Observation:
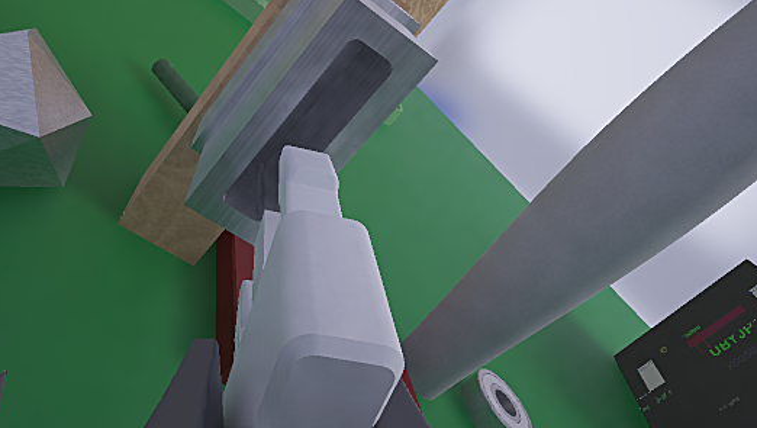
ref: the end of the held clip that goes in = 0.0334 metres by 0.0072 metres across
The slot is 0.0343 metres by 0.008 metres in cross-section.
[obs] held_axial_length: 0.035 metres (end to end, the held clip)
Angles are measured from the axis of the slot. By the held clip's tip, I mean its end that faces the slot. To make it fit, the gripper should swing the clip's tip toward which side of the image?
Right
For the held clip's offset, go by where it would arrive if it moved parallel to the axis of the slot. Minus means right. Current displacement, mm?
3.7 mm
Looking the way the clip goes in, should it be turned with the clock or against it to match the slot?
With it
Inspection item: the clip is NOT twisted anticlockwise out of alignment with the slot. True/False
False
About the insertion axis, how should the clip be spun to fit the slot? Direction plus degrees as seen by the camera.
CW 21°
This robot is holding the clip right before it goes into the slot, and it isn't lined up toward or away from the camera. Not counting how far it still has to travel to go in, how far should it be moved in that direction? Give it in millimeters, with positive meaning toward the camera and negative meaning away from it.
+15.2 mm
